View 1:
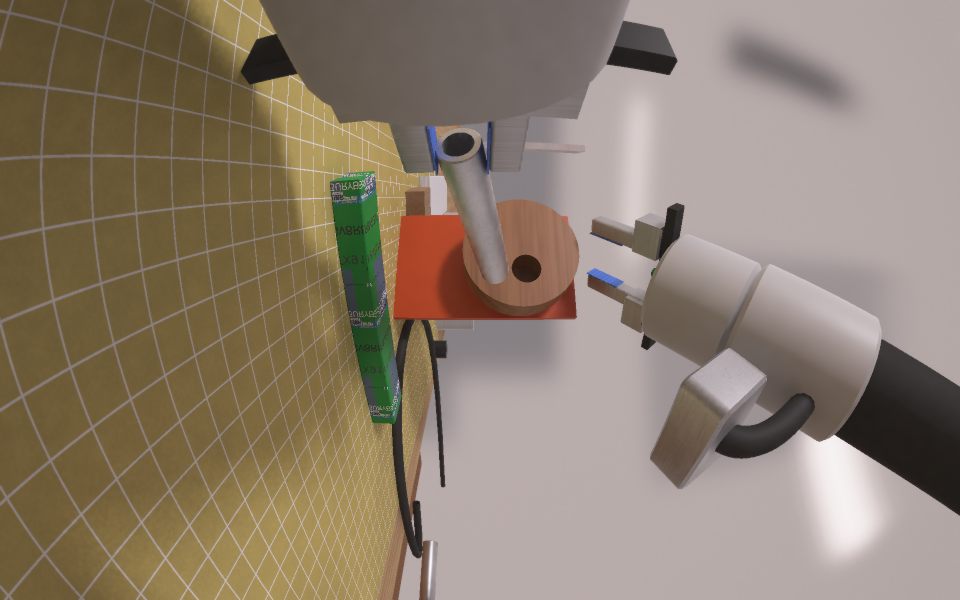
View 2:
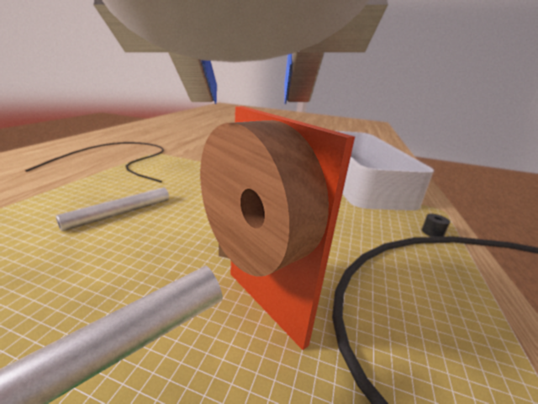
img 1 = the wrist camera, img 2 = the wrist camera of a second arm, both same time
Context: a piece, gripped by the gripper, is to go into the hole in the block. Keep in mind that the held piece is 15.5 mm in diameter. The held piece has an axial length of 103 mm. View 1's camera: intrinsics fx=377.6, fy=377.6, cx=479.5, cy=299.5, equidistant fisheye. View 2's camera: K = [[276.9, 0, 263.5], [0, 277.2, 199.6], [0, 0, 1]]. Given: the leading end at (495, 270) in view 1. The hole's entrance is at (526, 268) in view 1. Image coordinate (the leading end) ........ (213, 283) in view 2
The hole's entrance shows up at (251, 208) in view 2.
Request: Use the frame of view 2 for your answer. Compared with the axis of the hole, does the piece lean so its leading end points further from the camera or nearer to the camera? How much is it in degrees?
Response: 7° nearer
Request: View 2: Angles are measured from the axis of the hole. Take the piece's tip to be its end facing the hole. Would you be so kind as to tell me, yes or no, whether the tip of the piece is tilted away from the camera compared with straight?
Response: No
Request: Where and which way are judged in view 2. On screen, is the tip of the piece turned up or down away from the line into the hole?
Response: up
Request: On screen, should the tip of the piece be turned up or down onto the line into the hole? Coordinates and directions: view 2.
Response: down
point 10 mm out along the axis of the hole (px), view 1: (528, 262)
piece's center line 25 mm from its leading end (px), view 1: (489, 251)
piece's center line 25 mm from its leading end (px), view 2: (151, 317)
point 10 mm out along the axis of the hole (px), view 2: (233, 214)
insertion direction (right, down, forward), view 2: [0.78, -0.22, 0.59]
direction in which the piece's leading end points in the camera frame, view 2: [0.80, -0.34, 0.49]
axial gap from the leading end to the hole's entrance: 0.0272 m
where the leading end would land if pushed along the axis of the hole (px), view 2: (265, 259)
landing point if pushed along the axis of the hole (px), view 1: (493, 286)
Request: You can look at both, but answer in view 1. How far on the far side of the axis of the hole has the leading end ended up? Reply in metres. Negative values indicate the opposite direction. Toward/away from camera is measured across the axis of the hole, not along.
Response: -0.0168
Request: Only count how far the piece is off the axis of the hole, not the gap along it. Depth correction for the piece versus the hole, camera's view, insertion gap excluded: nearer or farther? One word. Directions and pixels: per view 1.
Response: farther
